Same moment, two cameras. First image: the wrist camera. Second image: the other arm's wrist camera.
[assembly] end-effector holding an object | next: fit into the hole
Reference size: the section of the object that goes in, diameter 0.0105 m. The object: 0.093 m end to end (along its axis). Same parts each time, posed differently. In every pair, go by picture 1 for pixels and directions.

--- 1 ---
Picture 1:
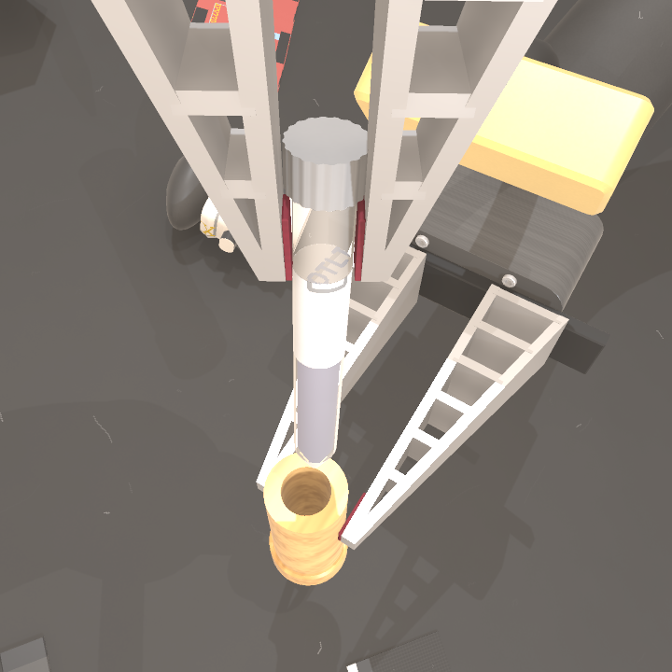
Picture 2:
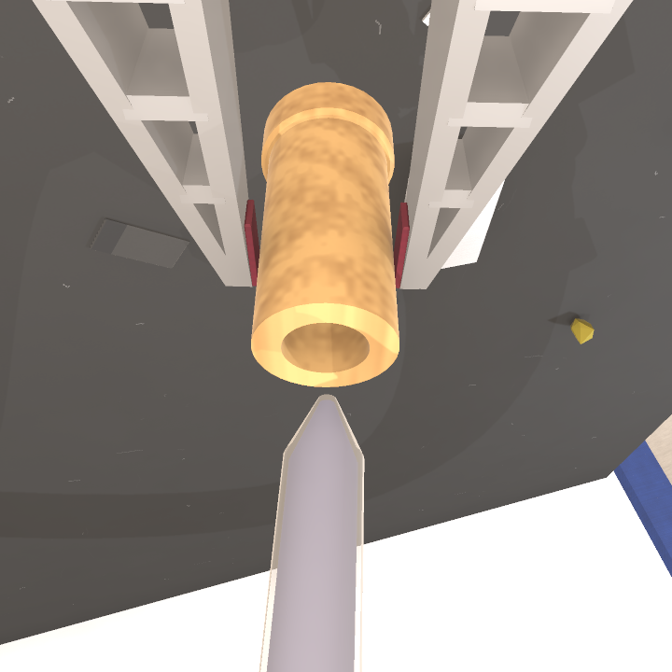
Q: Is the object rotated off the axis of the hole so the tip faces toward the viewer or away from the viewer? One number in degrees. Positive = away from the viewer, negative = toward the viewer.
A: -7

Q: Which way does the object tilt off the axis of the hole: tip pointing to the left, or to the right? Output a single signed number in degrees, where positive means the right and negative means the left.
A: -2

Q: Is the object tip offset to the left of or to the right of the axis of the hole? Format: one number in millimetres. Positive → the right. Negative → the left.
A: 3

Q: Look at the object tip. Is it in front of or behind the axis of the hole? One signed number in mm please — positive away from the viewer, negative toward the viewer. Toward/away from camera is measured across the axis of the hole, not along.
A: 3
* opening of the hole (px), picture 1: (306, 490)

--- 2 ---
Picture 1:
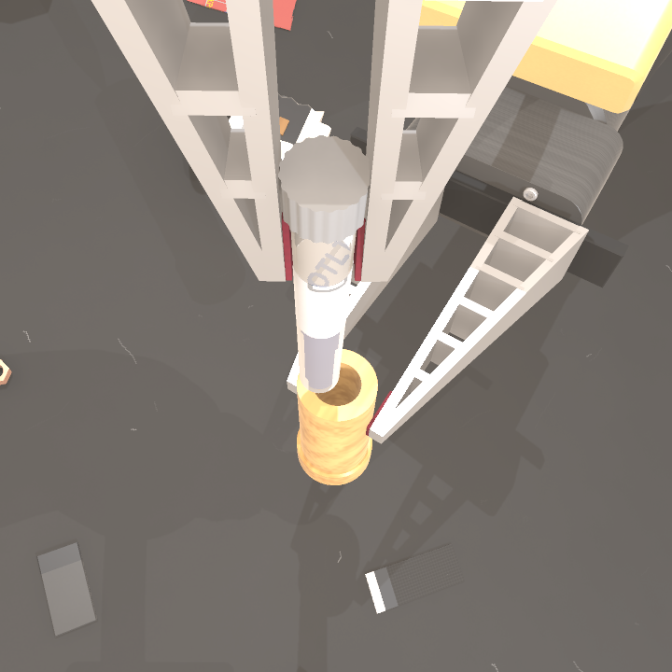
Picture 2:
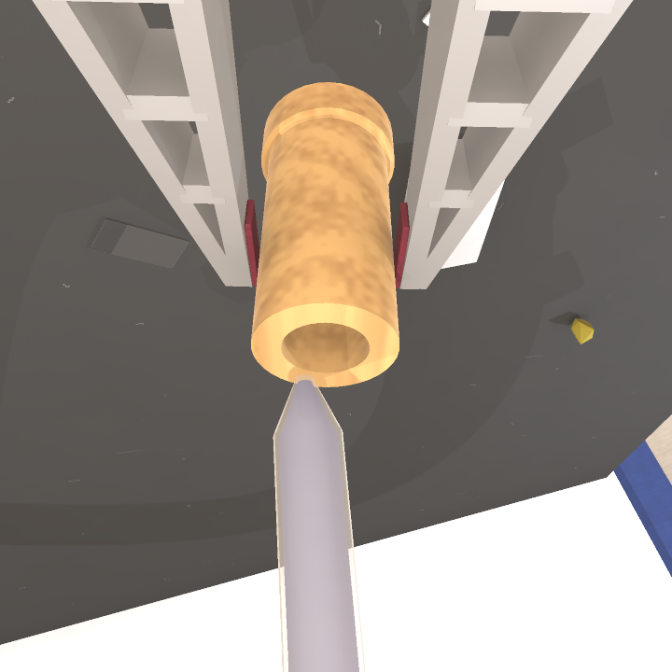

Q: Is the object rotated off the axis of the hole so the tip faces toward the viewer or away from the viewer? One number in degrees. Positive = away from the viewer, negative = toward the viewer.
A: 8

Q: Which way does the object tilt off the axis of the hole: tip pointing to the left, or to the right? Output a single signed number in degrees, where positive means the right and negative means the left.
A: -1

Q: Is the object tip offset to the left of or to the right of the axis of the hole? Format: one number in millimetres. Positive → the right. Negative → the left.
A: -5

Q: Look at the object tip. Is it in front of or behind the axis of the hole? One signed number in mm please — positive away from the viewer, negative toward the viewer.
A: -2
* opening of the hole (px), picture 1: (337, 383)
